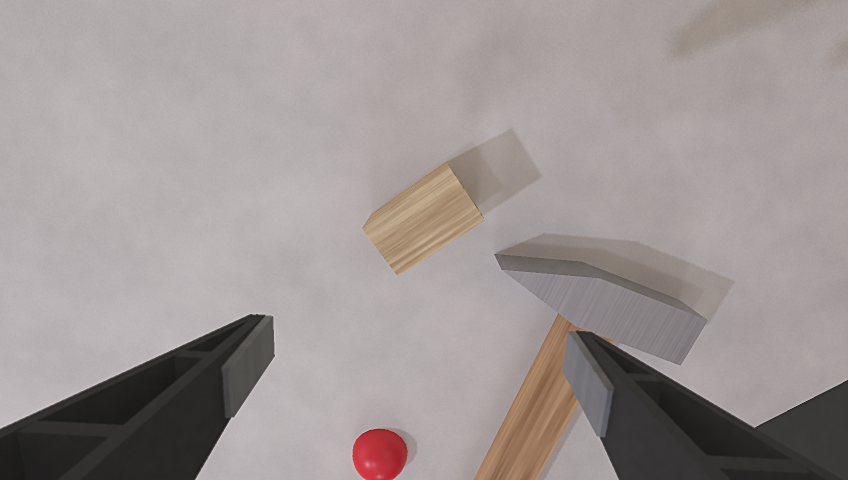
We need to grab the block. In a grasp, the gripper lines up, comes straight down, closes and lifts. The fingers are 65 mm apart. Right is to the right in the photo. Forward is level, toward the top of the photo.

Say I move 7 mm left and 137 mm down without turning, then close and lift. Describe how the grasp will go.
A finger hits the block on the way in.

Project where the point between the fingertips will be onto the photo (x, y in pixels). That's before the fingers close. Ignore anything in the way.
(412, 216)

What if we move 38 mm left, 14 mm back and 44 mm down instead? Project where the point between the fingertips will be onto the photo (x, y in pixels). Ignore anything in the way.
(305, 317)
